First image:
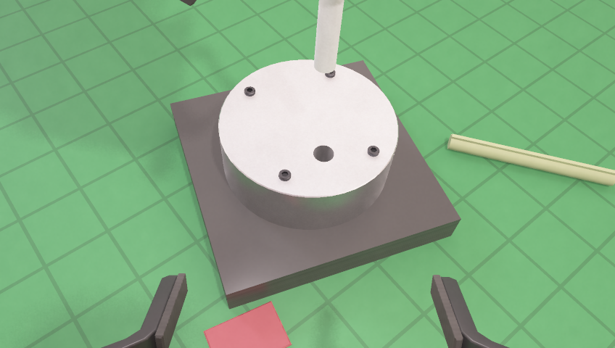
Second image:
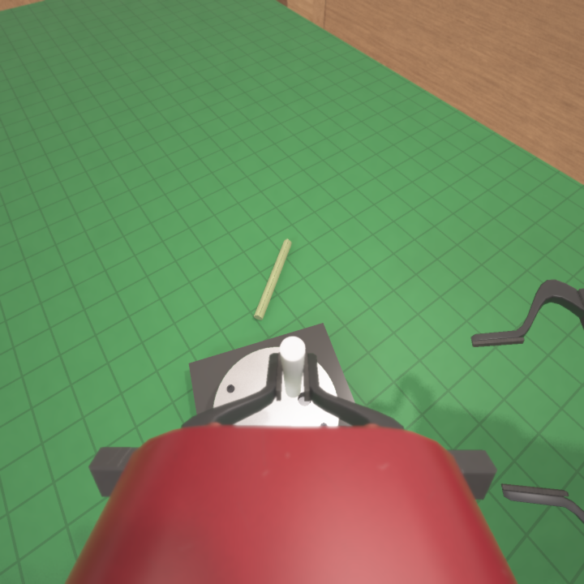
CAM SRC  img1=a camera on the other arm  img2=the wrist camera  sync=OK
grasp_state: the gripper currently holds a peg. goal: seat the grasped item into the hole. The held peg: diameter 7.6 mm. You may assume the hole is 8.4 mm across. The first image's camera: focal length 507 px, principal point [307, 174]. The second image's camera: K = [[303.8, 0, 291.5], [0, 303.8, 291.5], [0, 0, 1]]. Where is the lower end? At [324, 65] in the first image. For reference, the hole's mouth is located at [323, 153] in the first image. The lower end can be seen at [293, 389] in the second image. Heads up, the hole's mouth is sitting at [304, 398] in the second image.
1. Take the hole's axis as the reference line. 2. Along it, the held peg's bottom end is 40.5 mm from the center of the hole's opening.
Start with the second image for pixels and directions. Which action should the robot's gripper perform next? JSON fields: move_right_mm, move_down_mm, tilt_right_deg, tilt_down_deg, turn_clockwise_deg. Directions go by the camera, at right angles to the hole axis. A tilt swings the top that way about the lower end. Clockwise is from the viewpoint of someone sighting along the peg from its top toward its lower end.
{"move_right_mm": 7.0, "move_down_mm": -2.3, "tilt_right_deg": 0, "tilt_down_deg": 0, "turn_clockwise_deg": 0}
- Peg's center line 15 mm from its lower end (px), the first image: [328, 30]
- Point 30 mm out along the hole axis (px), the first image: [330, 101]
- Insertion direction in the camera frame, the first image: [-0.05, 0.58, 0.82]
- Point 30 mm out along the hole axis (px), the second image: [306, 389]
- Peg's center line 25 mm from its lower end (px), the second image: [292, 378]
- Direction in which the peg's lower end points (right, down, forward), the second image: [0.01, 0.48, 0.88]
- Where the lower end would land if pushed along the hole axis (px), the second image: [292, 402]
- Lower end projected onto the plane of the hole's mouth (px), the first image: [316, 139]
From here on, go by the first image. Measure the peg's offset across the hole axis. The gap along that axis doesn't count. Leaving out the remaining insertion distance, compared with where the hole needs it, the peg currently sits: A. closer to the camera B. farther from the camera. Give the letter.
B
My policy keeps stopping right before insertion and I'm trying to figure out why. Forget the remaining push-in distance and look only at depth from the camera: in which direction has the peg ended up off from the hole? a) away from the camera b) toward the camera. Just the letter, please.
a
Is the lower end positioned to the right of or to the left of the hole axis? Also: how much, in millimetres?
3 mm left
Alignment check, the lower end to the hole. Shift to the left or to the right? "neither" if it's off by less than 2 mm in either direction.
Right
